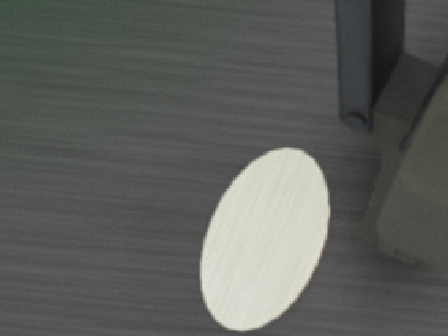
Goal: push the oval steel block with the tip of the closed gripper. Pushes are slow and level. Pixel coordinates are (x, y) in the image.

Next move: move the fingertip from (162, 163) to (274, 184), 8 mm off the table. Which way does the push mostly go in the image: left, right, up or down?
right

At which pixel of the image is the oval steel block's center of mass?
(265, 240)

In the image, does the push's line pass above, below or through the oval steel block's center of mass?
Above it

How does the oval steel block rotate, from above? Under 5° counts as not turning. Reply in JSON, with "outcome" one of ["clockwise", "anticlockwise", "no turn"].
{"outcome": "clockwise"}
